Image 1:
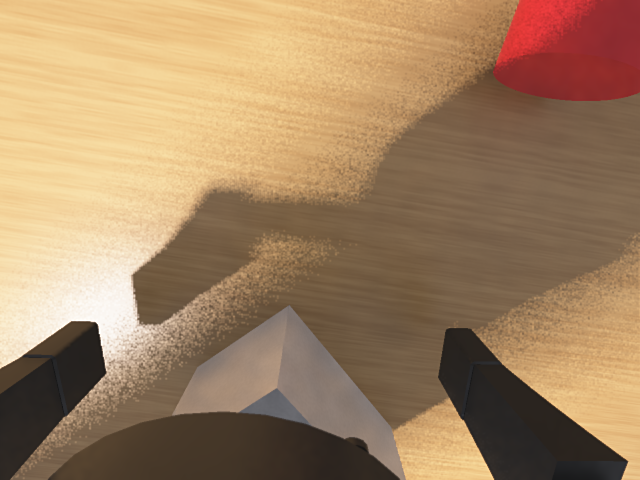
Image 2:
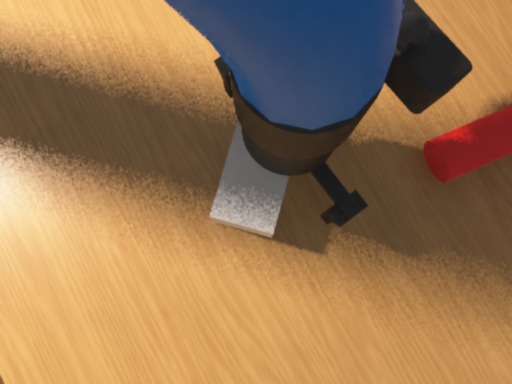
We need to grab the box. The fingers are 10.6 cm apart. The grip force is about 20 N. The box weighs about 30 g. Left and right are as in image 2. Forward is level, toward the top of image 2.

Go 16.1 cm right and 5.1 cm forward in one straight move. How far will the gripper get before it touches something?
About 7.2 cm
